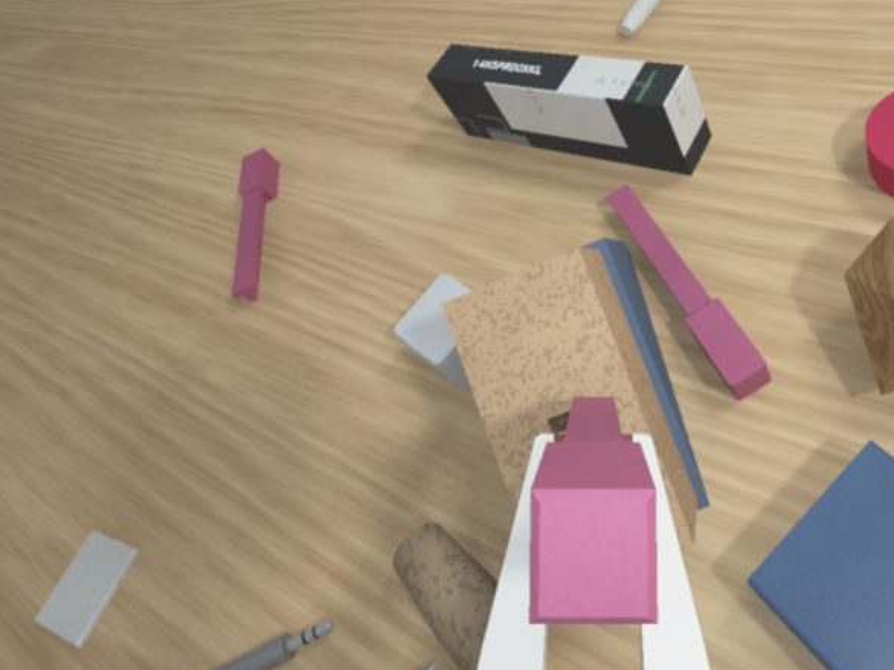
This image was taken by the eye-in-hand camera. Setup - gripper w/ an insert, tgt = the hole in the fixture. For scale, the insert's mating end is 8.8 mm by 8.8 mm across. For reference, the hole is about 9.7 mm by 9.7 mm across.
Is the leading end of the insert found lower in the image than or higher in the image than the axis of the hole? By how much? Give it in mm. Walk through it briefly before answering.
Tip at [593, 418], hole at [572, 432]
Gap along the axis ≈ 17.4 mm
Pushed straight in, it lands at [605, 402]
Its miss has a component of 30.4 px toward the top of the picture
Scale that way ≈ 4.32 px/mm
Offset = 30.4 / 4.32 = 7.0 mm
Answer: higher, 7.0 mm

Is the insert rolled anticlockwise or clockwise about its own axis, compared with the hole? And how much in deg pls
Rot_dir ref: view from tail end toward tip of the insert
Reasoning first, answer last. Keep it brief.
Across its tip, its midline runs from [572, 418] to [614, 418]
Matched to the hole, that would run from [574, 425] to [612, 410]
So it's rolled about 21° clockwise
Answer: clockwise, 21°

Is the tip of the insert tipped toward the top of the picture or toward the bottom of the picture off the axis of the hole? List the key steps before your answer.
Tip at [593, 418]
50 mm back along its center line: [593, 470]
If it were straight, that would be at [538, 489]
The difference has a component of 20.4 px toward the top of the picture
At about 7.05 px/mm, that's 20.4 / 7.05 = 2.9 mm
Its tail end leans asin(2.9 / 50) = 3° that way, so its tip points toward the bottom of the picture
Answer: down

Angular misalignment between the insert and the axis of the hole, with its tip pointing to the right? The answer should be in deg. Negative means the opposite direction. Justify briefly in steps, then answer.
Tip at [593, 418]
50 mm back along its center line: [593, 470]
If it were straight, that would be at [538, 489]
The difference has a component of 54.0 px to the right
At about 6.72 px/mm, that's 54.0 / 6.72 = 8.0 mm
Its tail end leans asin(8.0 / 50) = 9° that way, so its tip points to the left
Answer: -9

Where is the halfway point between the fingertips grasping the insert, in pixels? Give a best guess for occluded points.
[593, 439]

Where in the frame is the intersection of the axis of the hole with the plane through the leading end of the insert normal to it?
[557, 450]

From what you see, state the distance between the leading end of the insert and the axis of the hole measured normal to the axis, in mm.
10.6 mm
